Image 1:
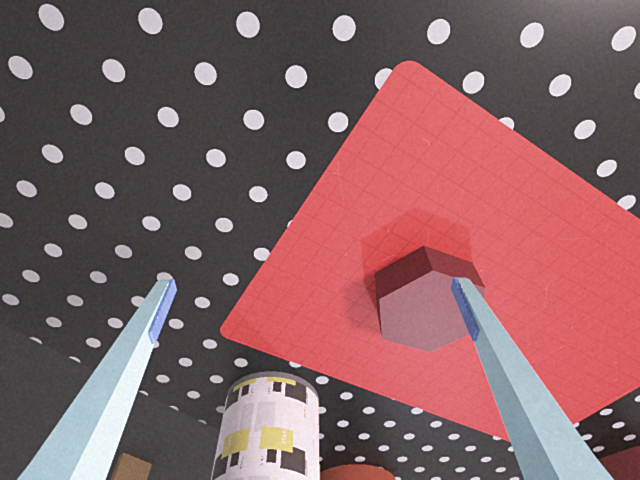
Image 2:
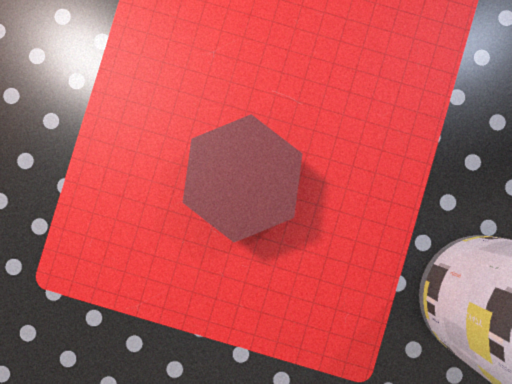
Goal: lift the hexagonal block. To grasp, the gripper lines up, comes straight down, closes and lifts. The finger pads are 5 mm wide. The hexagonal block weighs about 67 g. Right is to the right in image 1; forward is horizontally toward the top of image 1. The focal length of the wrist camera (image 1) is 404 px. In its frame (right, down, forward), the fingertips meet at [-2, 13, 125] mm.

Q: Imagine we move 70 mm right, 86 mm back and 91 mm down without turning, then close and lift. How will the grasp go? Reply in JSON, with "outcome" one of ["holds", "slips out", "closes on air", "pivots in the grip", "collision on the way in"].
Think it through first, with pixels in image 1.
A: Open fingertips: [359, 290] and [496, 289]
Their height above the table: 9 mm
Way in: clear.
The fingers overlap it by 14 mm from their tips.
Width at the pads: 61 mm
Once gripped, the pads press on it about 5° from head-on.
Weight: about 67 g
Center of mass: [426, 301], 8 mm horizontally from the middle of where it's gripped
The pads can hold that.
Answer: {"outcome": "holds"}

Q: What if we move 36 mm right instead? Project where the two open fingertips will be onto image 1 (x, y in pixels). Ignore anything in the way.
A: [291, 282] and [565, 281]

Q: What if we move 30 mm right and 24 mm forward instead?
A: [267, 217] and [576, 215]

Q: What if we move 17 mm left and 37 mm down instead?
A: [157, 219] and [380, 218]

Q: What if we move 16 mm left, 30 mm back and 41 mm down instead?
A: [179, 273] and [376, 272]

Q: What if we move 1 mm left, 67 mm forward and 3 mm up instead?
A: [100, 47] and [511, 47]

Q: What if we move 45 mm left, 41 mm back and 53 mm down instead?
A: [128, 275] and [308, 274]

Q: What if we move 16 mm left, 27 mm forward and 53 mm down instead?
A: [157, 135] and [383, 135]

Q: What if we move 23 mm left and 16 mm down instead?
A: [119, 253] and [369, 251]
